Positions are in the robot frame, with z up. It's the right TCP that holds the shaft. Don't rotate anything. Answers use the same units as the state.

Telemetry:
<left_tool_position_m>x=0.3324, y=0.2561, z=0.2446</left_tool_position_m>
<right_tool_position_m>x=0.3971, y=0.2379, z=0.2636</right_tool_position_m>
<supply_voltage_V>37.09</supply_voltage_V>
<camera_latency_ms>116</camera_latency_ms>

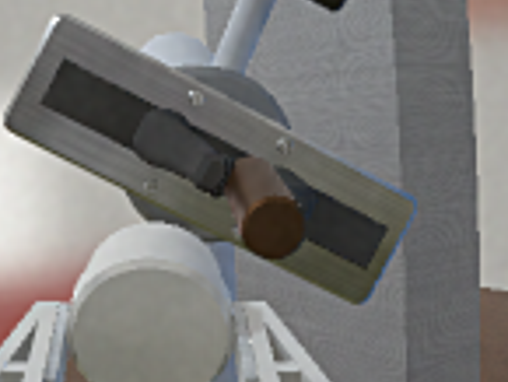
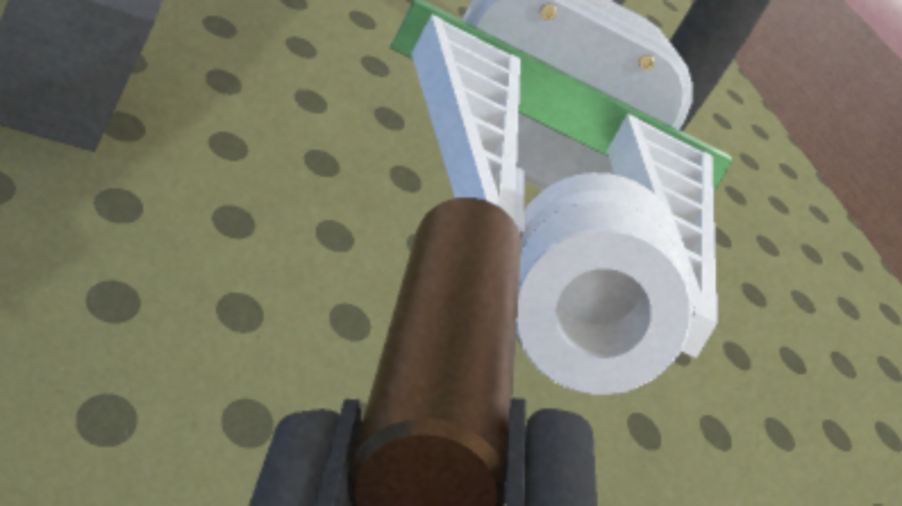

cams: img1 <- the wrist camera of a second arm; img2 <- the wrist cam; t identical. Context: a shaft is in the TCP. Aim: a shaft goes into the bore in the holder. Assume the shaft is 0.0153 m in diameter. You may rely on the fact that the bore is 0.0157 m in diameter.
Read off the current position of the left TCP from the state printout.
x=0.3324, y=0.2561, z=0.2446
